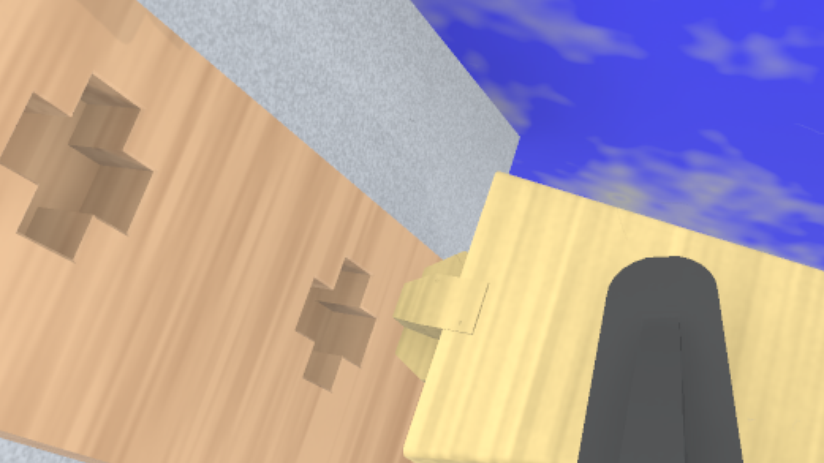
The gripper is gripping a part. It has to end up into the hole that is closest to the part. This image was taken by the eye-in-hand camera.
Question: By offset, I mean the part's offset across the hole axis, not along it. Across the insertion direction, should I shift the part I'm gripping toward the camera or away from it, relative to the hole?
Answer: I should shift it away from the camera.

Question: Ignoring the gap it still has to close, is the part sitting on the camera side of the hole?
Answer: Yes

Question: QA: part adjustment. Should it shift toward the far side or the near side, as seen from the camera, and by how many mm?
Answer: Far side, 11.9 mm

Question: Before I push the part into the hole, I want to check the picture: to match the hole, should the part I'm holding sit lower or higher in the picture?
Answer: lower

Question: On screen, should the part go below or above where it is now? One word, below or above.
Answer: below

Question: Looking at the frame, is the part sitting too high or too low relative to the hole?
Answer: Too high

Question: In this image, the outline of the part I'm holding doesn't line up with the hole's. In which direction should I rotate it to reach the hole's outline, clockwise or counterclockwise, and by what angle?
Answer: Counterclockwise, 2°.

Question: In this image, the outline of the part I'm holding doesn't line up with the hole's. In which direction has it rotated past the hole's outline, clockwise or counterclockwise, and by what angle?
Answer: Clockwise, 2°.

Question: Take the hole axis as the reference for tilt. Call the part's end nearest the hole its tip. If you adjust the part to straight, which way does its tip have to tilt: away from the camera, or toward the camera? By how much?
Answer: Away from the camera, 3 degrees

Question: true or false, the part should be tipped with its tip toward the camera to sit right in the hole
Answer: false

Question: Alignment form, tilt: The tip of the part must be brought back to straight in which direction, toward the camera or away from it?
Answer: The tip must be brought back 3° away from the camera.

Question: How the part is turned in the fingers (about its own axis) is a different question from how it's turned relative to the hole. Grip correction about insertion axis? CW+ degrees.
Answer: +24°
